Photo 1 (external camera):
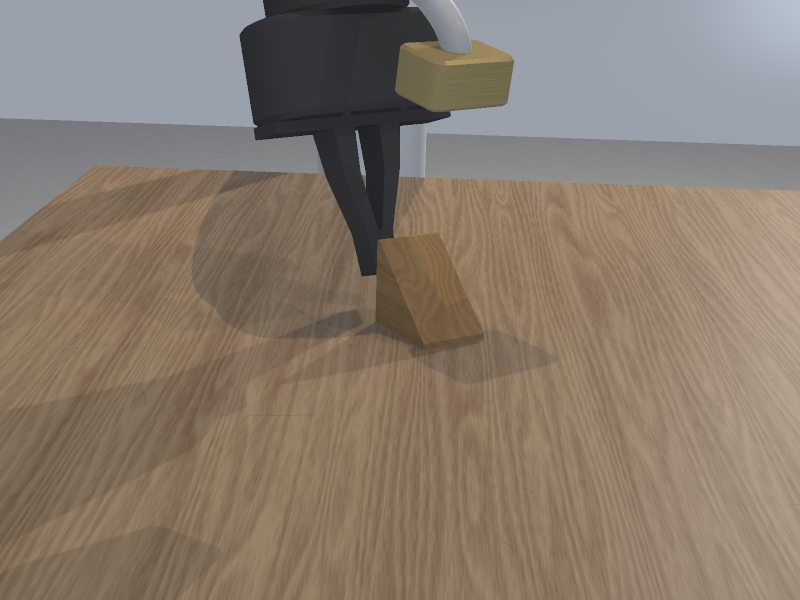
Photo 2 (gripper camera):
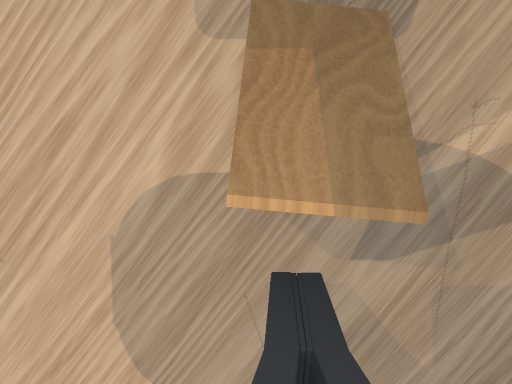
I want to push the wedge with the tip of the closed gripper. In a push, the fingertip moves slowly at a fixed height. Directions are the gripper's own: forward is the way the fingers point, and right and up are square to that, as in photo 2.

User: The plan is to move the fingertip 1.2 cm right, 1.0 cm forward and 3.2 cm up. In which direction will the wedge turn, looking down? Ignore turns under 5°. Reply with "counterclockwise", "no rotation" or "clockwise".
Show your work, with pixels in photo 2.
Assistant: The push goes from [294, 297] to [352, 158].
In photo 2, it goes mostly up.
The center of mass is at [313, 122].
The push's line passes right of the center of mass.
Pushing up, right of the center of mass, turns it counterclockwise.
Answer: counterclockwise

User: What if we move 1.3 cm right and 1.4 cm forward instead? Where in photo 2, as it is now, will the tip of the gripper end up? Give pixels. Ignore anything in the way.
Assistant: [336, 262]

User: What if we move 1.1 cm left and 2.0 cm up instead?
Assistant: [247, 226]
